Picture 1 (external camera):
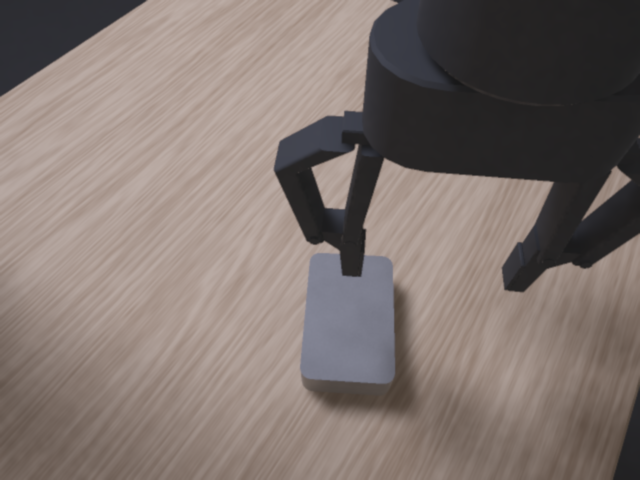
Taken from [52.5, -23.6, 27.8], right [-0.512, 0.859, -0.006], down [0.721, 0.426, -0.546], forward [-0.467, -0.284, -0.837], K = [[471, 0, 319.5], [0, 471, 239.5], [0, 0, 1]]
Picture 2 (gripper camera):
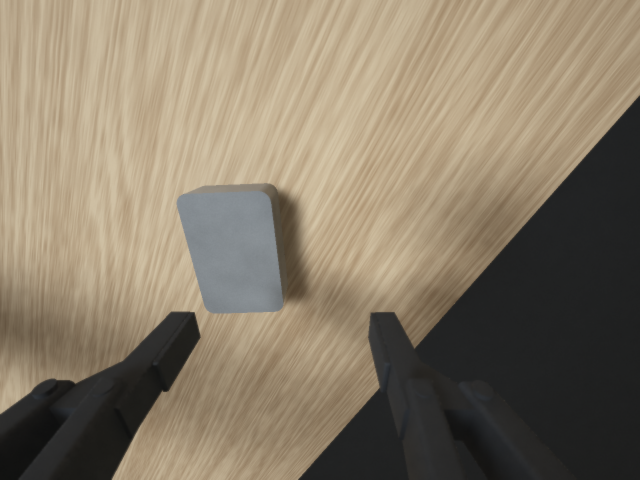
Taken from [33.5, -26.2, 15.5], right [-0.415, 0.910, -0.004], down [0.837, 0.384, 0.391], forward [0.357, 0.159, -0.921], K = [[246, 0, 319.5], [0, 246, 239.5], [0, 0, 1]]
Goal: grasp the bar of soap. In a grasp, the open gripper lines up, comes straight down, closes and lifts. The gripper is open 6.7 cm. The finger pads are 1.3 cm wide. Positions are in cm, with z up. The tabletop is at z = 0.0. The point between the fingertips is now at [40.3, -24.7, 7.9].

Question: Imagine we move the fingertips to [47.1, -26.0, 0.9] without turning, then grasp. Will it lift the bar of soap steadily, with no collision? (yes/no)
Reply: no

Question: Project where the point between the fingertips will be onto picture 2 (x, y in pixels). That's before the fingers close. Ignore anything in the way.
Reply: [247, 318]
